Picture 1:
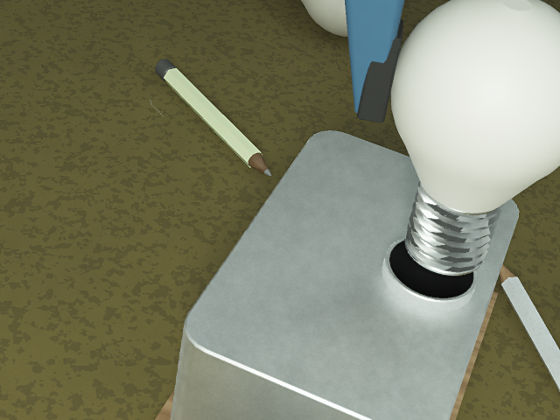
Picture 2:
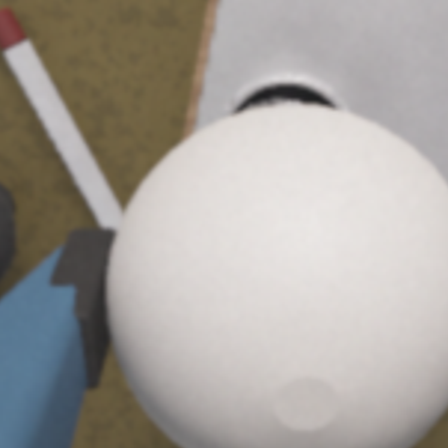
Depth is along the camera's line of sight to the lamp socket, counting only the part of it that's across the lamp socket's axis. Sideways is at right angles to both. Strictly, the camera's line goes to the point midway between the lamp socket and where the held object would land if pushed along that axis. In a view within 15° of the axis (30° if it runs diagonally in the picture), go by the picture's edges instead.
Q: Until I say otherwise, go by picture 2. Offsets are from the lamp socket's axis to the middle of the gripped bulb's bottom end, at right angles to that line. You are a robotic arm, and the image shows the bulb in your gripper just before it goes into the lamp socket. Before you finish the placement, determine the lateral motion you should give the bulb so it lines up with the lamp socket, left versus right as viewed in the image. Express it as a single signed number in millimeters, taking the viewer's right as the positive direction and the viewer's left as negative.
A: +1.8 mm
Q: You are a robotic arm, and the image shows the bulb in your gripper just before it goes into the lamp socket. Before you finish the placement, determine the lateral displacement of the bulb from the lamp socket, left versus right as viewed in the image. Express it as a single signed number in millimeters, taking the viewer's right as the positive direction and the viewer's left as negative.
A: -1.8 mm
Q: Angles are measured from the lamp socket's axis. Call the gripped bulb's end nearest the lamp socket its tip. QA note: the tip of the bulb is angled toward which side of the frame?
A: Left
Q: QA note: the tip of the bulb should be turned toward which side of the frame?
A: Right
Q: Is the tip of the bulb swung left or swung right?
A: It's swung left.
